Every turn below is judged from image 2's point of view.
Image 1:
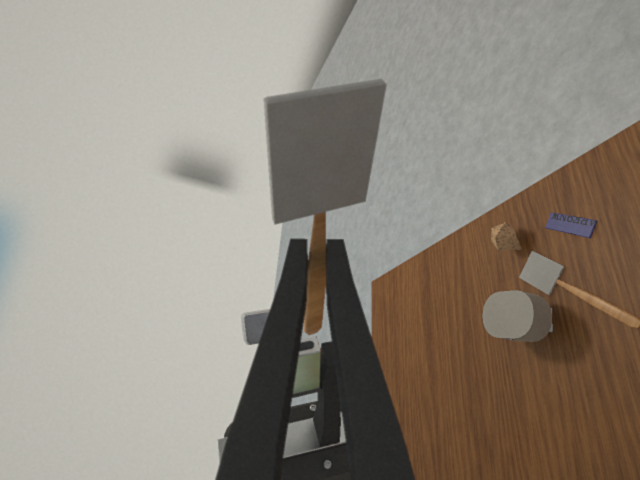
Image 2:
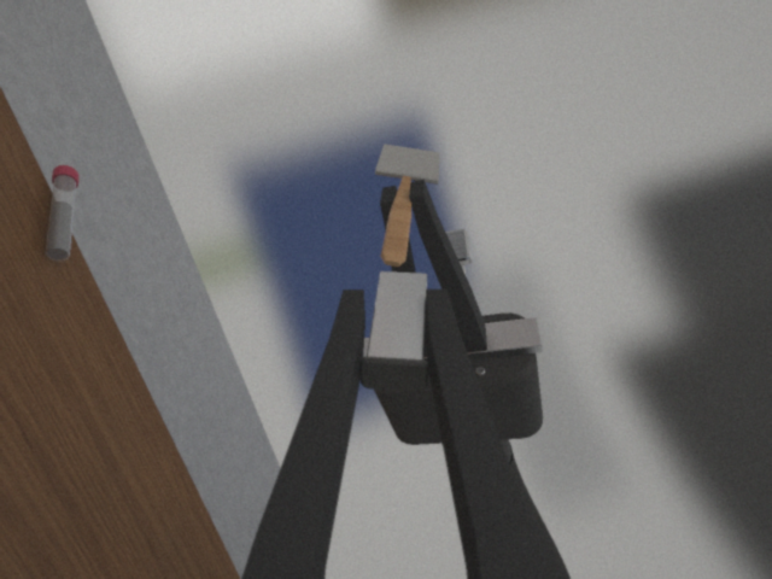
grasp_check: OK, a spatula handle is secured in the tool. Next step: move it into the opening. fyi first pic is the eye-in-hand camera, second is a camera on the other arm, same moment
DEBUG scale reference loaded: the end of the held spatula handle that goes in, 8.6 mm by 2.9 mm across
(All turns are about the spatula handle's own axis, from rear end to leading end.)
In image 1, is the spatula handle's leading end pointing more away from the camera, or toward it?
Away

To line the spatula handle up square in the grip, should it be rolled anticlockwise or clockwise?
Anticlockwise
